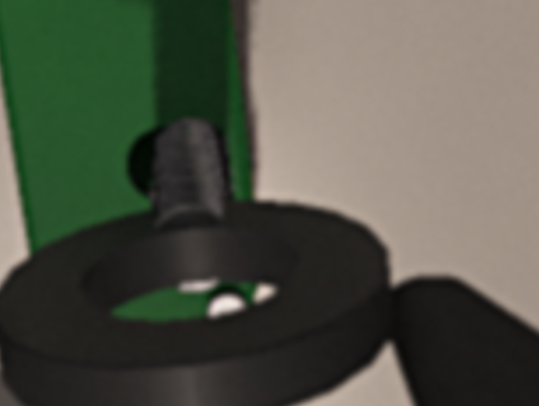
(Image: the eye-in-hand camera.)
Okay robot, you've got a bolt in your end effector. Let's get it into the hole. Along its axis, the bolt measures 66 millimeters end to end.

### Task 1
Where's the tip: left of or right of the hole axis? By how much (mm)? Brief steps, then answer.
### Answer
Tip at [192, 152], hole at [165, 164]
Gap along the axis ≈ 0.2 mm
Pushed straight in, it lands at [192, 152]
Its miss has a component of 26.5 px right
Scale that way ≈ 7.58 px/mm
Offset = 26.5 / 7.58 = 3.5 mm
Answer: Right, 3.5 mm
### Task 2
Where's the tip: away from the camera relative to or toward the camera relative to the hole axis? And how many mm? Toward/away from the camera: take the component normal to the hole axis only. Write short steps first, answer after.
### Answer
Tip at [192, 152], hole at [165, 164]
Gap along the axis ≈ 0.2 mm
Pushed straight in, it lands at [192, 152]
Its miss has a component of 13.6 px toward the camera
Scale that way ≈ 7.26 px/mm
Offset = 13.6 / 7.26 = 1.9 mm
Answer: Toward, 1.9 mm
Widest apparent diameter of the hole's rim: 81 px
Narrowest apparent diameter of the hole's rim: 77 px
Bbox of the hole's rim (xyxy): [125, 125, 206, 203]
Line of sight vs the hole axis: 18 deg
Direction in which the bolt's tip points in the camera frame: [0.00, -0.19, 0.98]
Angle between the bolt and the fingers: 0 deg
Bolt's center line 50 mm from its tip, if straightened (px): [192, 315]
